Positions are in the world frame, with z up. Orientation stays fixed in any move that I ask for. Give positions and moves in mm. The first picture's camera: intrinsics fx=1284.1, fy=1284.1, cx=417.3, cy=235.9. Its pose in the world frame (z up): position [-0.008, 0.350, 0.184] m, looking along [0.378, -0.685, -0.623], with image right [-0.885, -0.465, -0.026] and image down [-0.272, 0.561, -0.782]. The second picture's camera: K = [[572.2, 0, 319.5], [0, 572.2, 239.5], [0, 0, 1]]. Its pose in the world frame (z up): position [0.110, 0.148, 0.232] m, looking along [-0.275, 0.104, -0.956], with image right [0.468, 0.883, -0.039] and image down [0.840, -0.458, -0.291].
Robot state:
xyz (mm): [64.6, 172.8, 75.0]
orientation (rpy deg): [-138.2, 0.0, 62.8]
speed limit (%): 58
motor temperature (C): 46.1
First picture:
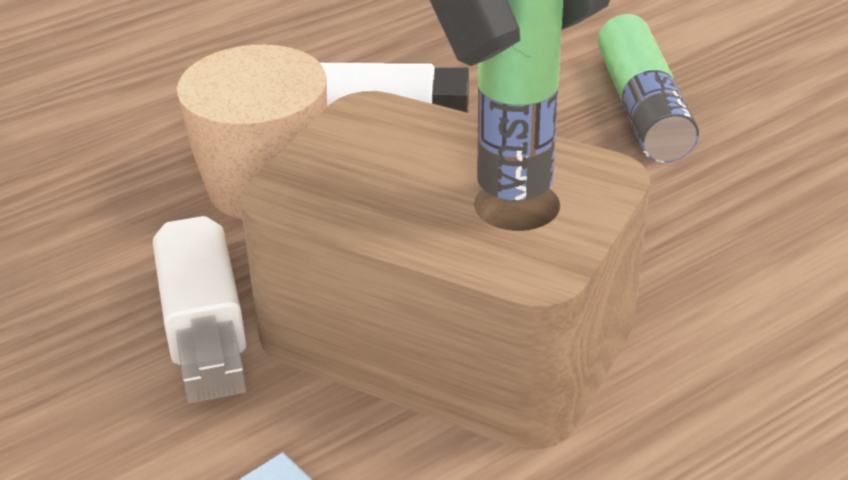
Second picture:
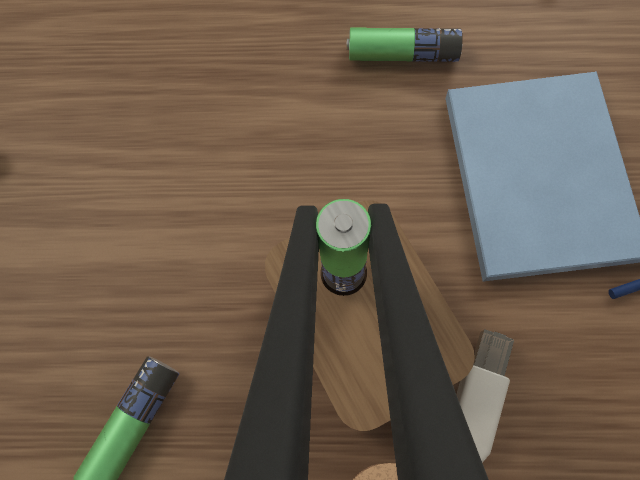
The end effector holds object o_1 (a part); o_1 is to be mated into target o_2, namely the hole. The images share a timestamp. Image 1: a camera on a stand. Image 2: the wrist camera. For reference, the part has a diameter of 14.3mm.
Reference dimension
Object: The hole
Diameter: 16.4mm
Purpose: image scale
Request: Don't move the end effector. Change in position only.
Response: [0.0, 0.0, 0.0]

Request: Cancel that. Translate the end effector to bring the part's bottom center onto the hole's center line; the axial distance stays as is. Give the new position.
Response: [63.9, 173.2, 75.0]
